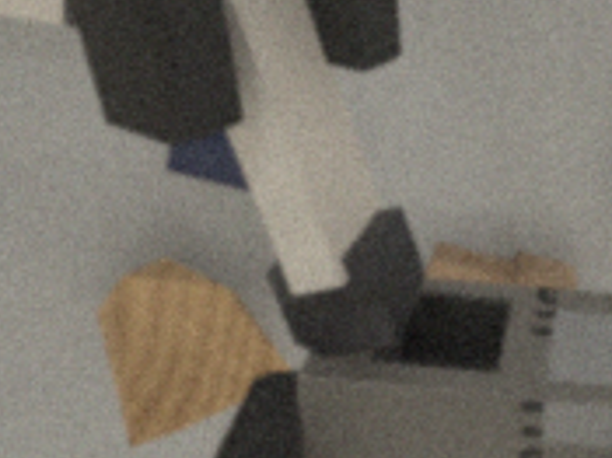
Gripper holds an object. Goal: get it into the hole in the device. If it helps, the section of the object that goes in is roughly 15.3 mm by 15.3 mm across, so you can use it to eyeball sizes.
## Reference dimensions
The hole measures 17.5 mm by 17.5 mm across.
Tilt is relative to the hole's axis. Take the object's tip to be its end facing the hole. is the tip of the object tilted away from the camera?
no
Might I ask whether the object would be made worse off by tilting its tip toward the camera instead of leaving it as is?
Yes
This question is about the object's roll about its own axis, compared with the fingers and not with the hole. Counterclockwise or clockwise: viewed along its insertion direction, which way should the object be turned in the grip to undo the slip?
It should be turned clockwise in the grip.
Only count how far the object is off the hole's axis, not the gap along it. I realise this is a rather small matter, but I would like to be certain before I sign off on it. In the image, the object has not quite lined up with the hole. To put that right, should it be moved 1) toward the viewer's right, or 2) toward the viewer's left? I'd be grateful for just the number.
1
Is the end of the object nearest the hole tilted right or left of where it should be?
right
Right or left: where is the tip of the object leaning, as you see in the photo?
right
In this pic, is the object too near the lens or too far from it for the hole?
Too near
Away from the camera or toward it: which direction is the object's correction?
Away from the camera.
